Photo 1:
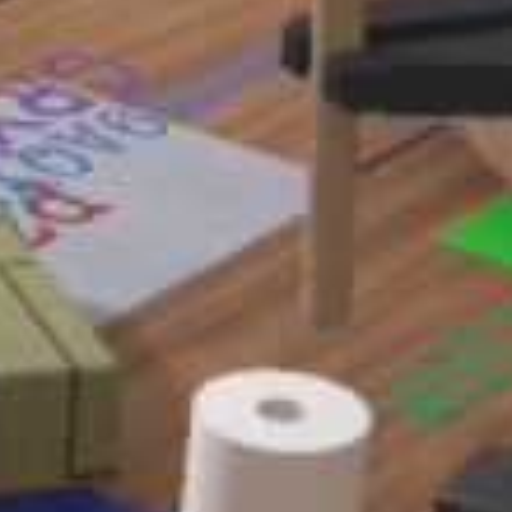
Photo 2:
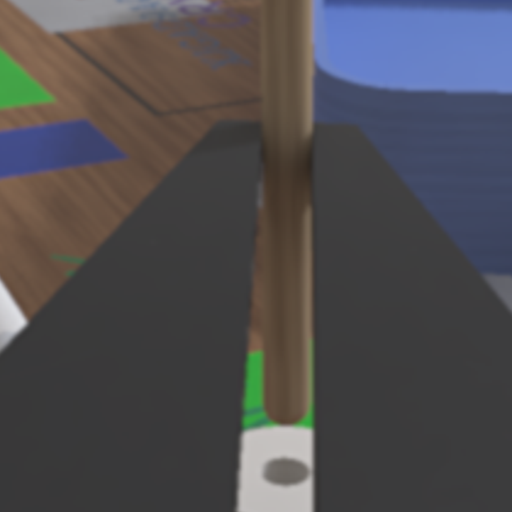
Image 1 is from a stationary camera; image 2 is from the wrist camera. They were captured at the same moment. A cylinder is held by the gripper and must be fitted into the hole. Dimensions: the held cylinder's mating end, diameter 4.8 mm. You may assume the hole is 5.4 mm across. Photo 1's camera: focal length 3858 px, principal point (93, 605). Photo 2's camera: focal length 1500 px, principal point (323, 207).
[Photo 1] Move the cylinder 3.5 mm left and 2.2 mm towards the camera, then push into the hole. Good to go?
No. Tilt the cylinder's top 4 deg right and 4 deg away from the camera, pivoting on its tip. Then make that move, and guide it straight in.
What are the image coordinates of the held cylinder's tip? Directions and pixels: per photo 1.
(326, 328)
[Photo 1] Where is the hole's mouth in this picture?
(281, 410)
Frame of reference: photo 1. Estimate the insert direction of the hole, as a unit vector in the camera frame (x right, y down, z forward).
[-0.08, 0.87, 0.49]
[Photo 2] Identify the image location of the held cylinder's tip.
(286, 423)
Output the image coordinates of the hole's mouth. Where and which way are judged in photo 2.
(285, 471)
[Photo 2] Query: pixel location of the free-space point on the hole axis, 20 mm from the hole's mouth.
(289, 303)
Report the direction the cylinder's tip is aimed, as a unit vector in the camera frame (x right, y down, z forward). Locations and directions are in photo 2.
[-0.01, 0.95, 0.31]
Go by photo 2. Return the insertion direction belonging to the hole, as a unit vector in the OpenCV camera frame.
[-0.03, 0.92, 0.40]
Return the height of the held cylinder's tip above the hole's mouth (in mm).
8.4 mm
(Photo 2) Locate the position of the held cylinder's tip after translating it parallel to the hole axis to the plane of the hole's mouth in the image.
(284, 494)
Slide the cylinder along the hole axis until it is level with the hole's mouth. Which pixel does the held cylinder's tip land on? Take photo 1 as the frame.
(317, 404)
